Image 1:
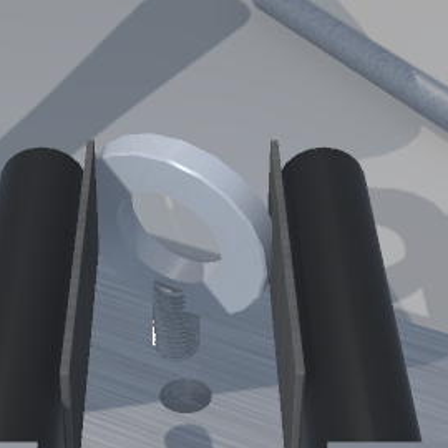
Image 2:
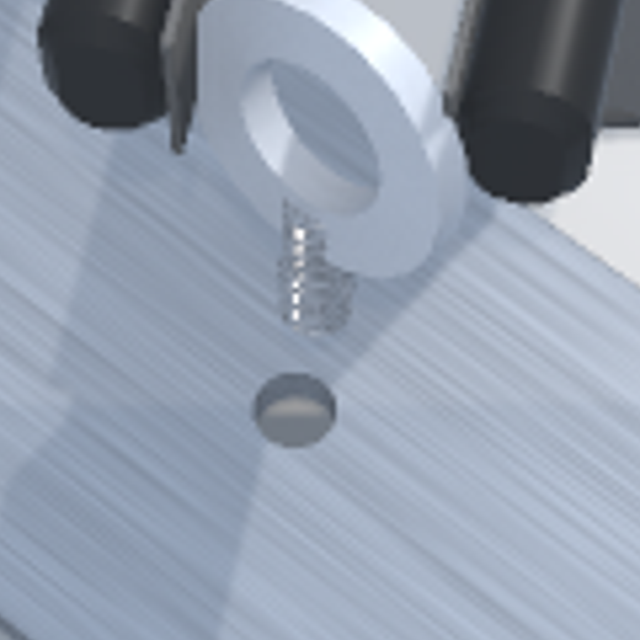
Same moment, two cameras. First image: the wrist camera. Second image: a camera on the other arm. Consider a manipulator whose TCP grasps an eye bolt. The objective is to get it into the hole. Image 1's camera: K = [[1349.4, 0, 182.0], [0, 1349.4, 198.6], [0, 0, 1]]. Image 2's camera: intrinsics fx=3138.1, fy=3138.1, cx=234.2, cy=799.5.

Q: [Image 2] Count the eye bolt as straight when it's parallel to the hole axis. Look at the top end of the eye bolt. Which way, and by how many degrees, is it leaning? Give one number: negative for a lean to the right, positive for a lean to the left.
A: -3°
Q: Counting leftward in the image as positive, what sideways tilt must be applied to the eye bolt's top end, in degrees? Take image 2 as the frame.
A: 3°
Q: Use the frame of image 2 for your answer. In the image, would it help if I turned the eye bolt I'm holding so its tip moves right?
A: Yes
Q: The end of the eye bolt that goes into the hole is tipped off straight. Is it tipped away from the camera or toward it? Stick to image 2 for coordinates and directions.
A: toward
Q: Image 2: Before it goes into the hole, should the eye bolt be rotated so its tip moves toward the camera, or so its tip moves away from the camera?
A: It should be rotated so its tip moves away from the camera.
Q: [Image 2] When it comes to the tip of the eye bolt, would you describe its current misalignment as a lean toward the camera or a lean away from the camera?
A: Toward
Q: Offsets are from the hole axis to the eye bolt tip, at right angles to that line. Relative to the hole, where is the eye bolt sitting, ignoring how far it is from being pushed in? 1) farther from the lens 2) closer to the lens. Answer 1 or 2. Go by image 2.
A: 1
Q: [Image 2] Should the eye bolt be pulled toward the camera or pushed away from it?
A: pulled
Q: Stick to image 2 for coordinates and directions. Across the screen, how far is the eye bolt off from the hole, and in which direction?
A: 2.0 mm to the right
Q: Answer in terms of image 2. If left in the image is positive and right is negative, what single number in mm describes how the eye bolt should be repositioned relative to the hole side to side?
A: +2.0 mm
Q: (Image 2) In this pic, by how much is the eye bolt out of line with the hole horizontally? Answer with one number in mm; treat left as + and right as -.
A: -2.0 mm
